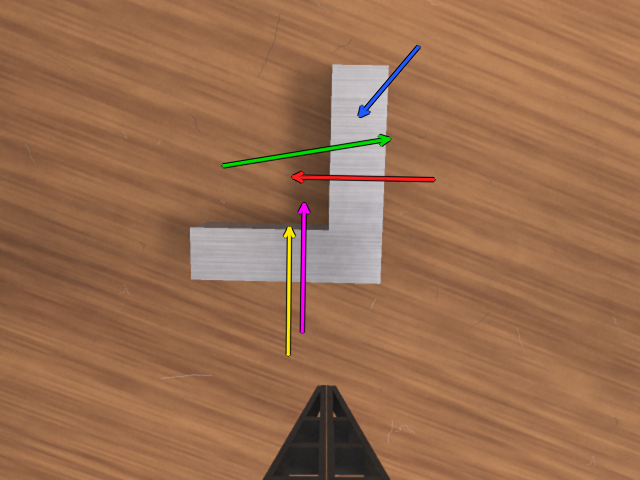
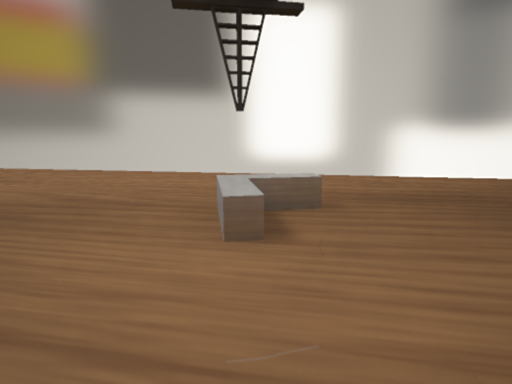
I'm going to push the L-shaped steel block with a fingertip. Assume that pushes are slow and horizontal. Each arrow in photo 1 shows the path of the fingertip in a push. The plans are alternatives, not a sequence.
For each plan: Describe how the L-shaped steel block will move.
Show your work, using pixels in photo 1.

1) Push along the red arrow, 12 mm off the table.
Center of mass: (318, 207)
Path: (433, 179) to (293, 176)
Looking along the push, its line passes 14 mm right of the center of mass.
Pushing on the right turns it counterclockwise.
Answer: It slides, and turns counterclockwise by about 25° (seen from above).

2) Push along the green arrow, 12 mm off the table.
Center of mass: (318, 207)
Path: (223, 165) to (388, 139)
Looking along the push, its line passes 26 mm left of the center of mass.
Pushing on the left turns it clockwise.
Answer: It slides, and turns clockwise by about 25° (seen from above).
